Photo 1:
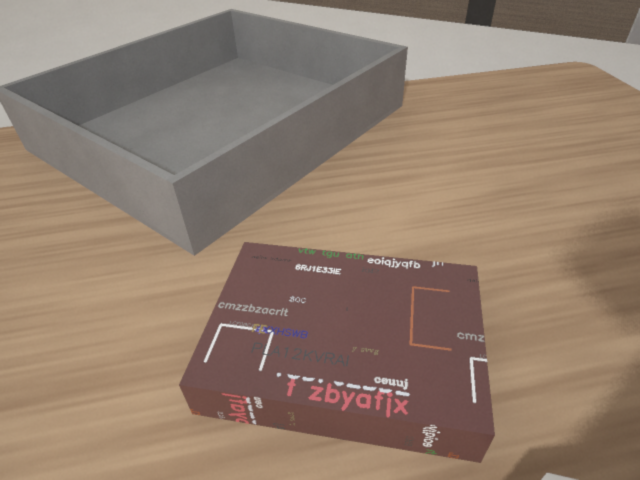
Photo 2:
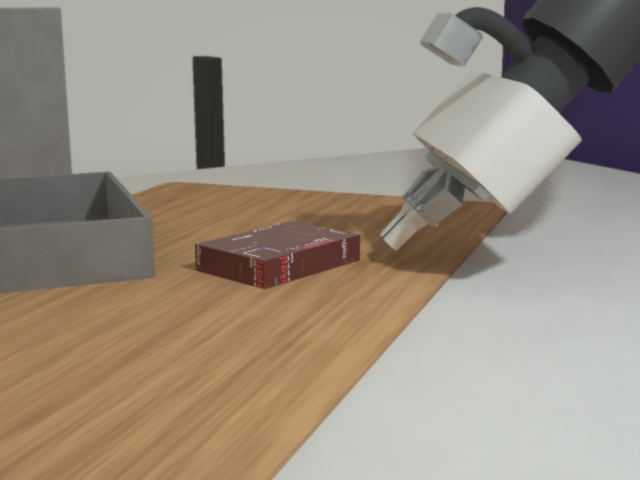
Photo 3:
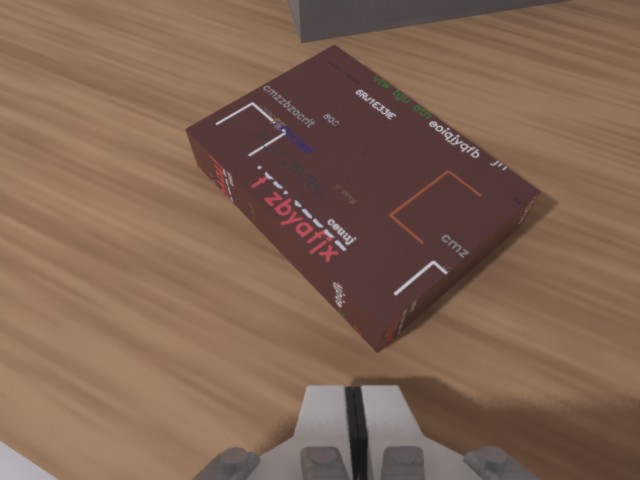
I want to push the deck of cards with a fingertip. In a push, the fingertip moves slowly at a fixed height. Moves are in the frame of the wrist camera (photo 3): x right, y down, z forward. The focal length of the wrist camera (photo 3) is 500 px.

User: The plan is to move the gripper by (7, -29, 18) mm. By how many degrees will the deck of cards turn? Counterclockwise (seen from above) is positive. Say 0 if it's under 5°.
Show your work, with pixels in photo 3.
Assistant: The push goes from (352, 404) to (375, 275).
In photo 3, it goes mostly up.
The center of mass is at (353, 177). Projected to the push's height, it's at (353, 168).
The push's line passes right of the center of mass.
Pushing up, right of the center of mass, turns it counterclockwise.
Answer: 6
